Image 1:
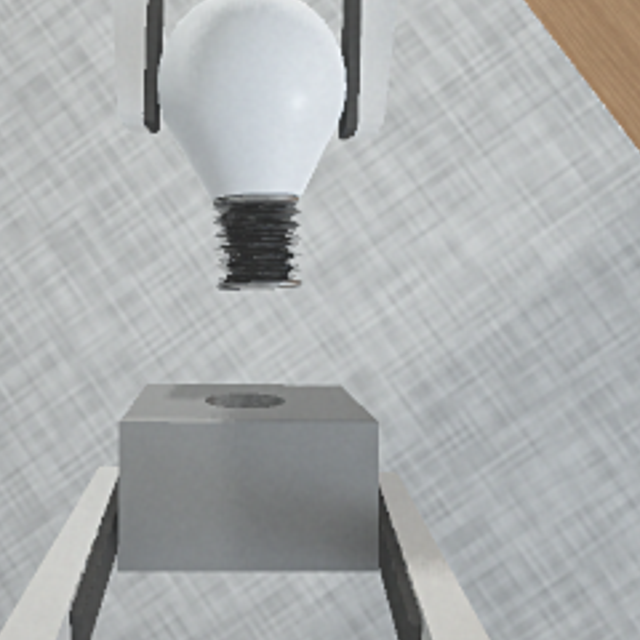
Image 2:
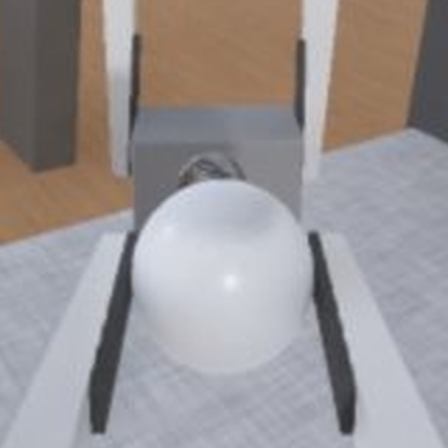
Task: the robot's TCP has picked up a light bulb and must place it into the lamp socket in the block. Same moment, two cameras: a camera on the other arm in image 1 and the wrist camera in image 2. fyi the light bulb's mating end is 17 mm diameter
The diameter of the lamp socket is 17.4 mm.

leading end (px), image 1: (259, 288)
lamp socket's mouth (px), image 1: (245, 400)
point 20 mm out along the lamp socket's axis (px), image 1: (245, 307)
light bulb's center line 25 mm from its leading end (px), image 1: (254, 156)
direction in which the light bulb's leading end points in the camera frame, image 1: [0.04, 1.00, -0.01]
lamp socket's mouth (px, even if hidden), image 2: (218, 201)
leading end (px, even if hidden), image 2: (211, 182)
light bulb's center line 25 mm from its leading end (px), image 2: (218, 236)
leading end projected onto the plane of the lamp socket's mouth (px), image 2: (210, 141)
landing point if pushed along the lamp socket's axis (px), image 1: (258, 419)
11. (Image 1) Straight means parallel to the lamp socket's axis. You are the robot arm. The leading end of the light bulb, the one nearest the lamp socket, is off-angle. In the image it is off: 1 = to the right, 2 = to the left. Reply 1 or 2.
1
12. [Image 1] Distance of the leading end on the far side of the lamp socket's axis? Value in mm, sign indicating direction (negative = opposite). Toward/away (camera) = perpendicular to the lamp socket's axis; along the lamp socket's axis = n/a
-18.4
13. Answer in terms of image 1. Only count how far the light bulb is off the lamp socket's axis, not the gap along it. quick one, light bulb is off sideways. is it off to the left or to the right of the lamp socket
to the right
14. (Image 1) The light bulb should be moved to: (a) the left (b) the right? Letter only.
a
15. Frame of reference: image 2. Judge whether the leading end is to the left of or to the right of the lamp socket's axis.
left
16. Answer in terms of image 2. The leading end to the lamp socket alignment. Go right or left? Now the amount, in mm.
right, 1.6 mm
